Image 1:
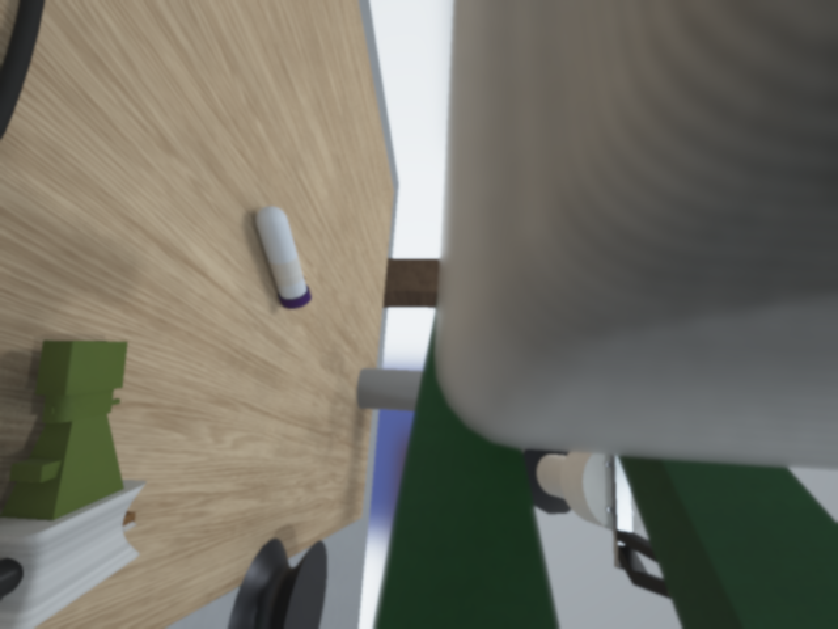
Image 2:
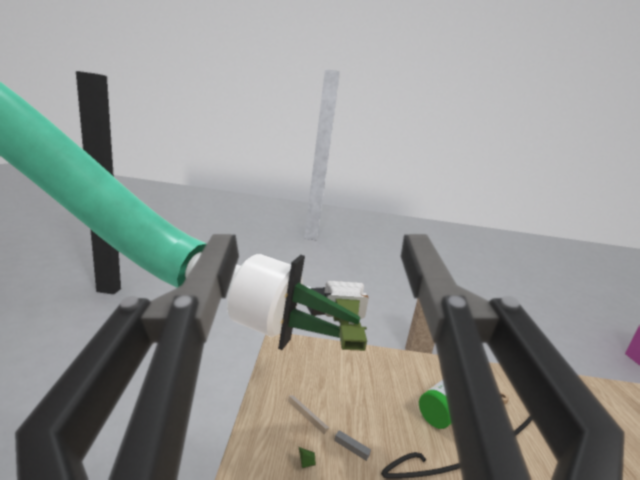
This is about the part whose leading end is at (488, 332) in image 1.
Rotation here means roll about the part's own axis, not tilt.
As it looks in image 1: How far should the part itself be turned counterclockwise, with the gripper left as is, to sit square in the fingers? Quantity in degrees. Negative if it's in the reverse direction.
4
